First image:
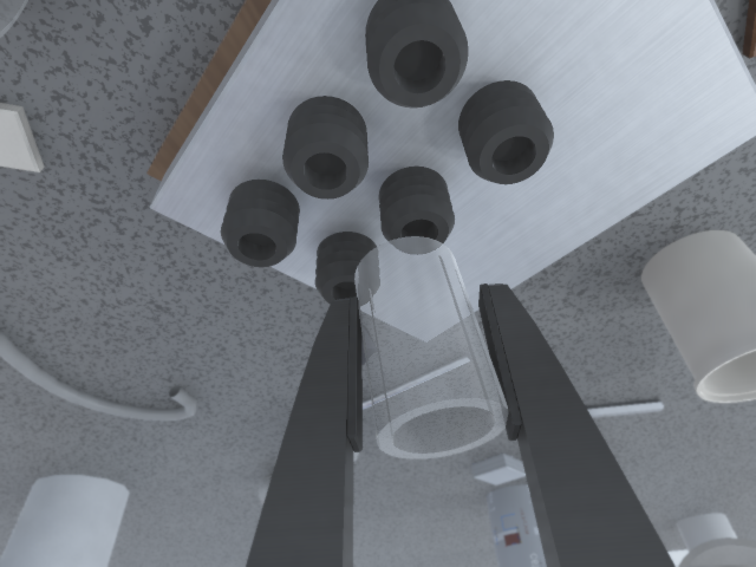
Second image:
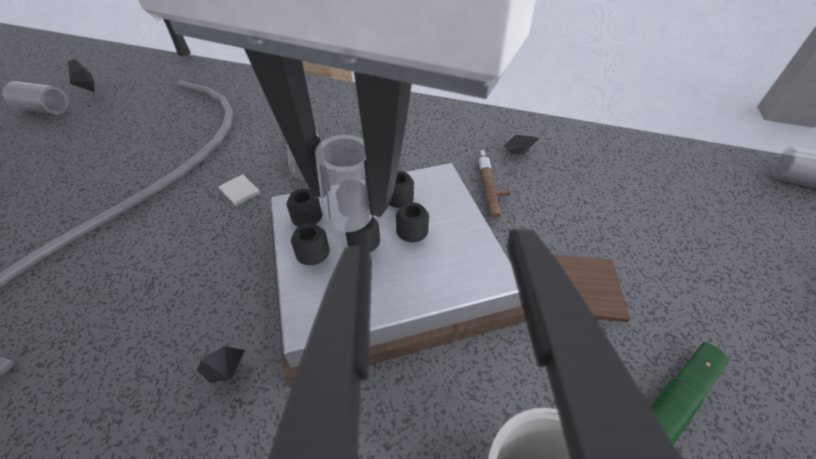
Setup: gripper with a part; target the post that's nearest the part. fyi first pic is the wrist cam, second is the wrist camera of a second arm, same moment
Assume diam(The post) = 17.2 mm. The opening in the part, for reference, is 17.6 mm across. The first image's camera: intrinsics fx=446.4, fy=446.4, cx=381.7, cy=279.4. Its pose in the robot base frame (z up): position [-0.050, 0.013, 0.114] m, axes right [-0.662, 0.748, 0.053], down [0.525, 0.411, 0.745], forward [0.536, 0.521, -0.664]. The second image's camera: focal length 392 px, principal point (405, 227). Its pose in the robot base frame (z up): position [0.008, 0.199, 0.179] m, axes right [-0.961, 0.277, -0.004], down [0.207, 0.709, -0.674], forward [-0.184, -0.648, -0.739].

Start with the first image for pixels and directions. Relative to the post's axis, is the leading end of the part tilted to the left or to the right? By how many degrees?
5° left
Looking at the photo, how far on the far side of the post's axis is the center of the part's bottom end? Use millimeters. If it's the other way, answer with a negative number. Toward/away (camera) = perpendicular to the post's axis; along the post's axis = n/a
4
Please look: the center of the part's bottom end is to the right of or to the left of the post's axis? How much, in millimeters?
4 mm left
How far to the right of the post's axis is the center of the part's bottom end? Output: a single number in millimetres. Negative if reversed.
-4
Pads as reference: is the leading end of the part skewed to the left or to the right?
Left
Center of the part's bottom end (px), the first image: (405, 273)
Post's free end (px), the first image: (419, 233)
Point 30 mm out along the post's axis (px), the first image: (437, 345)
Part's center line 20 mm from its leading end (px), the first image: (423, 349)
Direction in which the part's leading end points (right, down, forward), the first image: [-0.14, -0.73, 0.67]
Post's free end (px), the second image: (361, 222)
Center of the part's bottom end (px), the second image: (347, 213)
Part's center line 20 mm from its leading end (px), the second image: (345, 182)
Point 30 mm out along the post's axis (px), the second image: (355, 174)
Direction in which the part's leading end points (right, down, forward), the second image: [-0.08, 0.64, 0.76]
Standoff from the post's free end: 8 mm
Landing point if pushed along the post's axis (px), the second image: (349, 225)
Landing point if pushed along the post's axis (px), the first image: (402, 249)
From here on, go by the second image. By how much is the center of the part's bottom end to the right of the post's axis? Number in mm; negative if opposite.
-6
